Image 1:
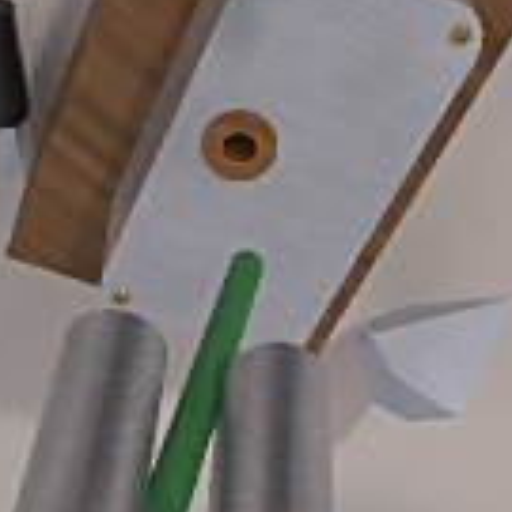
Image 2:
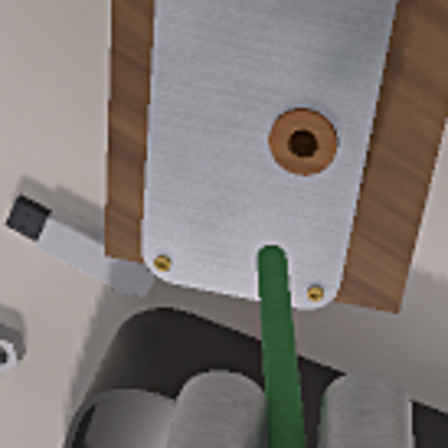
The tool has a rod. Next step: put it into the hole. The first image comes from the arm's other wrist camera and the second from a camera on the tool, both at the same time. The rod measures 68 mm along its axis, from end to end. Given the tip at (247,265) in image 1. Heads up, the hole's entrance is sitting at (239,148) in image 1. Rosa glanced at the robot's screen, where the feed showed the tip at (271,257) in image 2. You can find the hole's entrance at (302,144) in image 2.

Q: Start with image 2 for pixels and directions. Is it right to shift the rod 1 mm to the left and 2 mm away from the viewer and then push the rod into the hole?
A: No. That move goes the wrong way. Tilt the rod's rear end 13° to the left and 3° toward the viewer, pivoting on its tip. Shift the rod 1 mm to the left and 2 mm toward the viewer. Then push it straight in.
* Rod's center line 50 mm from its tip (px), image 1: (190,429)
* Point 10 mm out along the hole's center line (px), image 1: (240,173)
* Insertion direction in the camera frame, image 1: [-0.05, -0.59, 0.81]
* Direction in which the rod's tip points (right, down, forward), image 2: [-0.14, -0.66, 0.74]
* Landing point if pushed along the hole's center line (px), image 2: (303,154)
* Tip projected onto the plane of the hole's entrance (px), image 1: (242,137)
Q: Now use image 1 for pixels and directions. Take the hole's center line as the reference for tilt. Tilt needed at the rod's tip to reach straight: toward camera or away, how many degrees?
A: Toward, 9°
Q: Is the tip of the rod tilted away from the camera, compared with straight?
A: Yes
